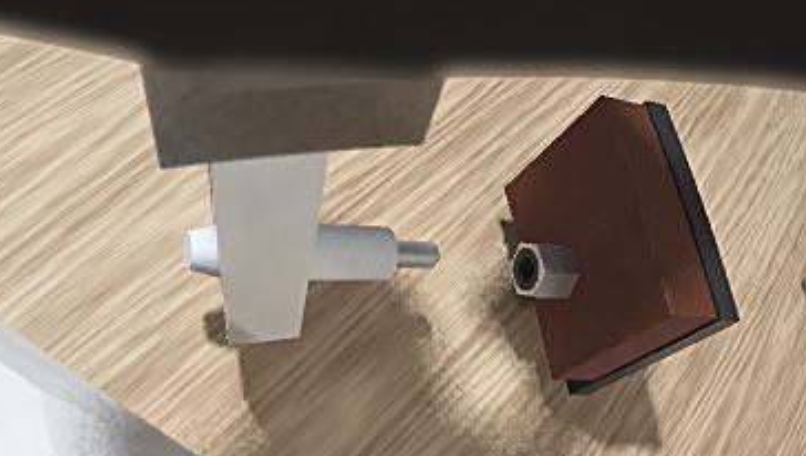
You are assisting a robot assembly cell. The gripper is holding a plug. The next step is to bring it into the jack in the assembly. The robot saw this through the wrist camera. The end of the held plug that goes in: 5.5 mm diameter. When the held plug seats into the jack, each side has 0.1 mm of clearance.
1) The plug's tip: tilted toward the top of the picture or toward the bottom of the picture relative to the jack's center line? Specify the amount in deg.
0 deg
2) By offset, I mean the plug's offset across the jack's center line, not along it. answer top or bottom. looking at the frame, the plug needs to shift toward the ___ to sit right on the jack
bottom
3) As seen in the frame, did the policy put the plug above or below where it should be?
Above
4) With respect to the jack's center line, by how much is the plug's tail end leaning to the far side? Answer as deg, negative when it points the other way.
0
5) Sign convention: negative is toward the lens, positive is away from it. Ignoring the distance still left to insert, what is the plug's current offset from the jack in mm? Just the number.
1.3
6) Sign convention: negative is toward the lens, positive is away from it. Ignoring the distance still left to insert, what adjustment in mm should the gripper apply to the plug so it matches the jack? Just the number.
-1.3
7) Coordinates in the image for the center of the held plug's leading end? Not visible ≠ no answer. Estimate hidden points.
(434, 255)
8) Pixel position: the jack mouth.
(525, 269)
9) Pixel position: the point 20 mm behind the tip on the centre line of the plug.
(342, 252)
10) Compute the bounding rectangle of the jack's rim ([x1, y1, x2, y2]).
[517, 256, 533, 282]
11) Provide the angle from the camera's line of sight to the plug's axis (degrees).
60 deg
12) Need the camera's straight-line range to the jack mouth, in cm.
17.1 cm
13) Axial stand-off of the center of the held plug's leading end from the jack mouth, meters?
0.0217 m
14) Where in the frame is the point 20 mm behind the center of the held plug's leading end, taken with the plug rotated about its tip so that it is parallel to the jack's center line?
(342, 252)
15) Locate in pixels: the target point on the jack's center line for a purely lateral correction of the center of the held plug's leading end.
(437, 265)
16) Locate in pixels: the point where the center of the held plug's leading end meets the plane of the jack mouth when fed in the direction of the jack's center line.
(522, 259)
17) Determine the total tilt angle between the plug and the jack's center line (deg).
0 deg
